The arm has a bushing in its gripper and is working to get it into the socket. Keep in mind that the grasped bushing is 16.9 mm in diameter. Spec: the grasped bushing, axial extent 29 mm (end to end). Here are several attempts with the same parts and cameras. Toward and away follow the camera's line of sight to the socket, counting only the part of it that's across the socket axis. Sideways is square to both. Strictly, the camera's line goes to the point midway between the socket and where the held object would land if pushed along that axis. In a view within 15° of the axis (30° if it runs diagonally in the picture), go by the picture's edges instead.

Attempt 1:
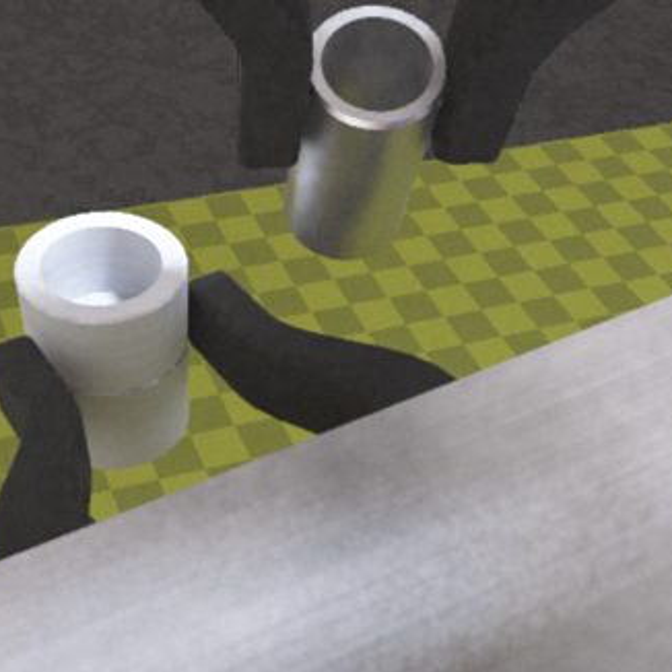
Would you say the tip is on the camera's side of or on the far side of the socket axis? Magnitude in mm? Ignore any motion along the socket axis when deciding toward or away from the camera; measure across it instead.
Far side, 0.7 mm
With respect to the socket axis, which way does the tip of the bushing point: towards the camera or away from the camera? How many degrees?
Away, 21°
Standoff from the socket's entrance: 9.9 mm

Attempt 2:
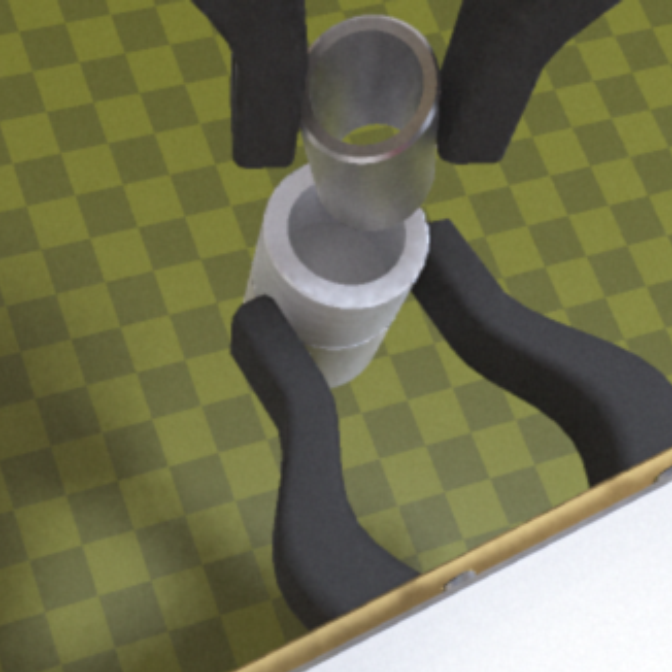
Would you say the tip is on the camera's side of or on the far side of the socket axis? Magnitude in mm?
Far side, 1.9 mm
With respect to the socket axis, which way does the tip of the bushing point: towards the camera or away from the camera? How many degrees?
Away, 20°
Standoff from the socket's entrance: 13.1 mm
